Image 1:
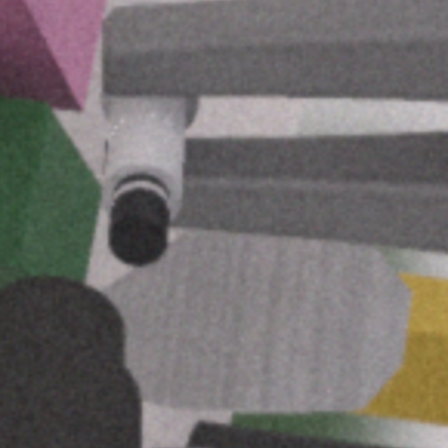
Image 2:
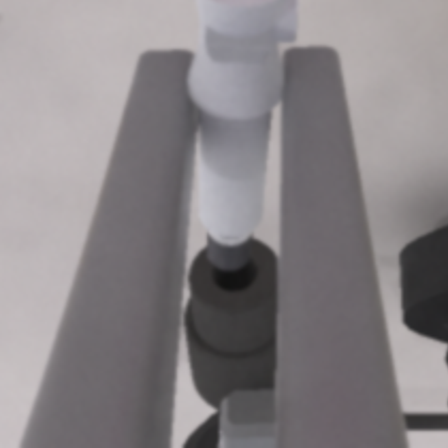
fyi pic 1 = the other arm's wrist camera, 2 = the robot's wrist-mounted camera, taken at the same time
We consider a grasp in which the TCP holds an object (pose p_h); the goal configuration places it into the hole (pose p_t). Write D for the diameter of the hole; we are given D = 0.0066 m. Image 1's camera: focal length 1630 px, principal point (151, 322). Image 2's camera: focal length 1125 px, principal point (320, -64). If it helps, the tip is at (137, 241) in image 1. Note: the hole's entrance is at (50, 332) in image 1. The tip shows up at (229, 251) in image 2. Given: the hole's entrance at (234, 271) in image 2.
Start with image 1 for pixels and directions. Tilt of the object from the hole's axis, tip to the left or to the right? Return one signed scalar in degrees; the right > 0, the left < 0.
-2

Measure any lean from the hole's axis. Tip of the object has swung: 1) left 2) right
1

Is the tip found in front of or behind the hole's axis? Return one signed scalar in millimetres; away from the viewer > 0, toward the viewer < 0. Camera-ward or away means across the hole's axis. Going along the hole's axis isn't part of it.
0.1

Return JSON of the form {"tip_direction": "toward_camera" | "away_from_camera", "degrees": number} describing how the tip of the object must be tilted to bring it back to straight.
{"tip_direction": "away_from_camera", "degrees": 5}
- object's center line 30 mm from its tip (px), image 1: (149, 106)
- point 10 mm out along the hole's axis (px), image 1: (55, 265)
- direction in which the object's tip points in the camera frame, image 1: [-0.04, 0.55, -0.84]
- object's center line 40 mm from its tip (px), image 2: (239, 27)
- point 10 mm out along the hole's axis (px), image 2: (230, 226)
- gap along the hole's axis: 14.5 mm
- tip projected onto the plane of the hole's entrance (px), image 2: (236, 318)
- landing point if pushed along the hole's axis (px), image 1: (136, 337)

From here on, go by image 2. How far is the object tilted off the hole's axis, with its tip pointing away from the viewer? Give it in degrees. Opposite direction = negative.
3

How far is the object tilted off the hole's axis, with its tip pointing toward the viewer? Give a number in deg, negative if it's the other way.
-3
